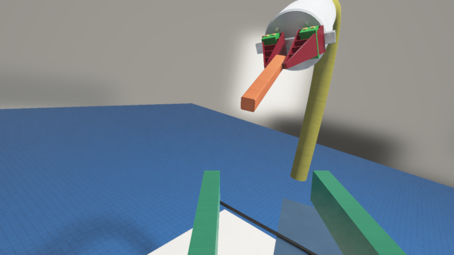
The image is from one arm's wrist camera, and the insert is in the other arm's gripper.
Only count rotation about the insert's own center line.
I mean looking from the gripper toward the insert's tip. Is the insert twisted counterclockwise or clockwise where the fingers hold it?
Counterclockwise

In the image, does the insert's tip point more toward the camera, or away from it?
Toward

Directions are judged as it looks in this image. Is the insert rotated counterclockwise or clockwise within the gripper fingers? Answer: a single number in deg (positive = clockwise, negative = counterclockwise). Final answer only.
16.6

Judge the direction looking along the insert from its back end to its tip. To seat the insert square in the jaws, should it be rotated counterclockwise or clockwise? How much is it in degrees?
16.6° clockwise

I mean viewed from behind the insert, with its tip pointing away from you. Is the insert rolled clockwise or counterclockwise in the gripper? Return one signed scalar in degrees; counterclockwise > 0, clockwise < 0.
16.6
